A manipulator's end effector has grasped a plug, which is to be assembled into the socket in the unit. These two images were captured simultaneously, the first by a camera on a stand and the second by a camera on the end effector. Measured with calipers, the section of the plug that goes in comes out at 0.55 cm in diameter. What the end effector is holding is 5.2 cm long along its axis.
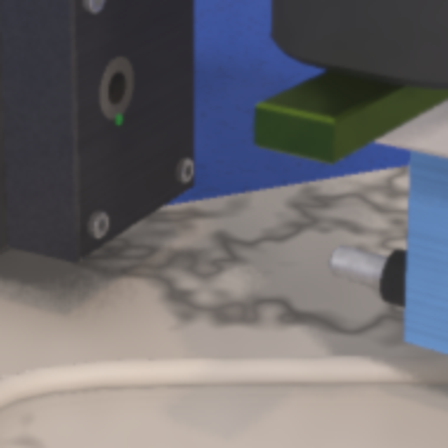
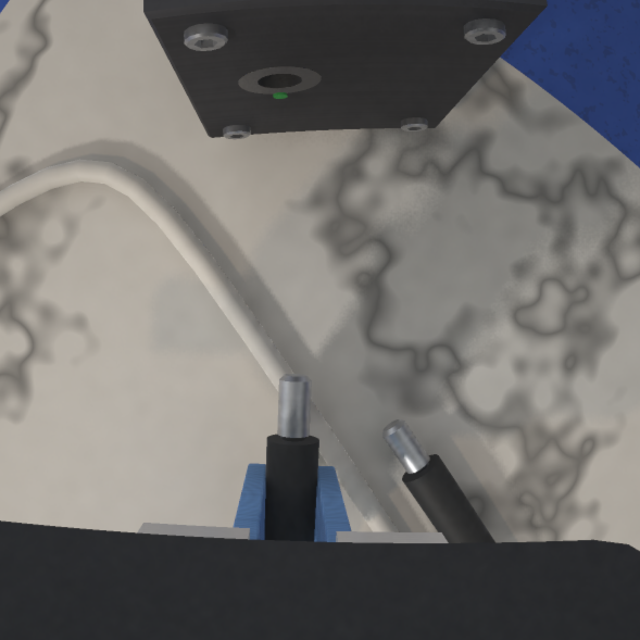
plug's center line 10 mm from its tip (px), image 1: x=388, y=274
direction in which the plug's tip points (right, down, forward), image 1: [-0.81, -0.17, 0.56]
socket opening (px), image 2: x=279, y=80
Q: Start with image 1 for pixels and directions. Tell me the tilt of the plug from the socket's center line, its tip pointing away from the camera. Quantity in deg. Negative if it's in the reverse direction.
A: 5.6
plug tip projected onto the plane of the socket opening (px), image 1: x=117, y=211
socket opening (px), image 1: x=116, y=88
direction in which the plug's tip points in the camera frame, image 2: [0.04, -0.99, -0.15]
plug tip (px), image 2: x=295, y=375
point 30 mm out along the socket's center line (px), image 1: x=270, y=116
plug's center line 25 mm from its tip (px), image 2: x=290, y=516
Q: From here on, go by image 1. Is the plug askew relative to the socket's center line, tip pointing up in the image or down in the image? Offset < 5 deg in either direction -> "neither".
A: neither
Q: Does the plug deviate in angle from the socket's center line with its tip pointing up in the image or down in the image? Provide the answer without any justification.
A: up
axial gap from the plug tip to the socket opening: 42.4 mm
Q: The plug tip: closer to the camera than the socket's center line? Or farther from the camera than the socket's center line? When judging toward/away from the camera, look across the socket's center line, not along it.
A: farther
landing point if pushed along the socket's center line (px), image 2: x=280, y=125
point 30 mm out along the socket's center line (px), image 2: x=293, y=302
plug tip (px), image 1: x=335, y=259
